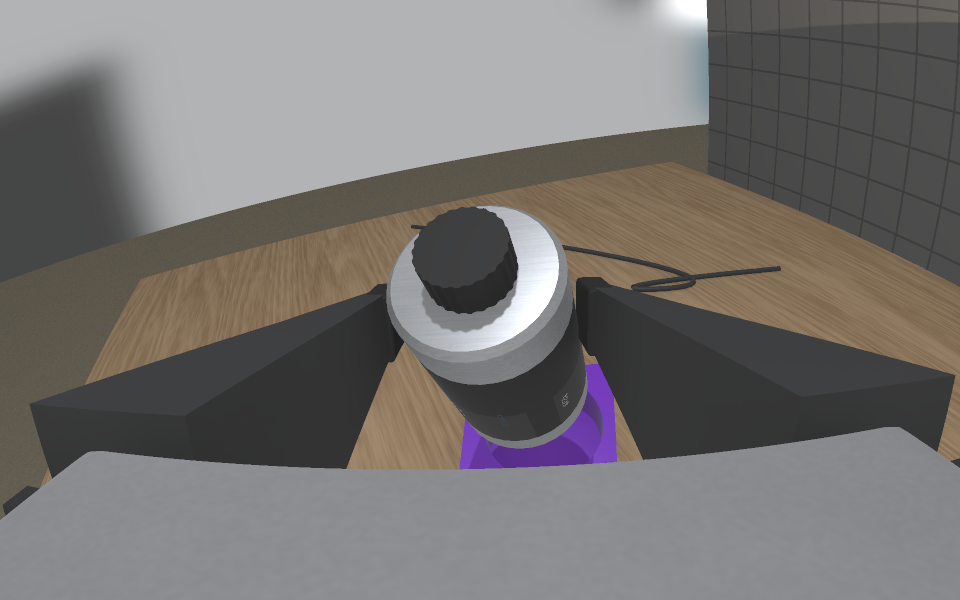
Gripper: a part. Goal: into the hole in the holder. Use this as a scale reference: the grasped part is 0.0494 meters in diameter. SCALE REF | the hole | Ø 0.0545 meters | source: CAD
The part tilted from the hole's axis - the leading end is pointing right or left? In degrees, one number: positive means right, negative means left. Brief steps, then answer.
Leading end at (523, 388)
50 mm back along its center line: (496, 326)
If it were straight, that would be at (511, 302)
The difference has a component of 17.4 px left
At about 3.25 px/mm, that's 17.4 / 3.25 = 5.4 mm
Its back end leans asin(5.4 / 50) = 6° that way, so its leading end points right
So: 6
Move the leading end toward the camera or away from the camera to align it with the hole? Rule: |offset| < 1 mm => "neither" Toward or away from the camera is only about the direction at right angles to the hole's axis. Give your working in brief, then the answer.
Leading end at (523, 388), hole at (543, 425)
Gap along the axis ≈ 43.8 mm
Pushed straight in, it lands at (531, 439)
Its miss has a component of 12.6 px toward the camera
Scale that way ≈ 1.93 px/mm
Offset = 12.6 / 1.93 = 6.5 mm
So: Away
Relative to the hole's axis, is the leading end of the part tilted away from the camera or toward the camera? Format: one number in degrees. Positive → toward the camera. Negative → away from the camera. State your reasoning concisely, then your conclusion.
Leading end at (523, 388)
50 mm back along its center line: (496, 326)
If it were straight, that would be at (511, 302)
The difference has a component of 20.0 px toward the camera
At about 2.47 px/mm, that's 20.0 / 2.47 = 8.1 mm
Its back end leans asin(8.1 / 50) = 9° that way, so its leading end points away from the camera
So: -9
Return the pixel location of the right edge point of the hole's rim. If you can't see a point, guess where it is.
(602, 417)
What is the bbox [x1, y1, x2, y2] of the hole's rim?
[484, 376, 602, 479]
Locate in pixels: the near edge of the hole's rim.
(550, 479)
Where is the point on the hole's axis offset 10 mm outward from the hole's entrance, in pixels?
(542, 414)
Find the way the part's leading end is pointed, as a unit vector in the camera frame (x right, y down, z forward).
[0.24, 0.51, 0.83]
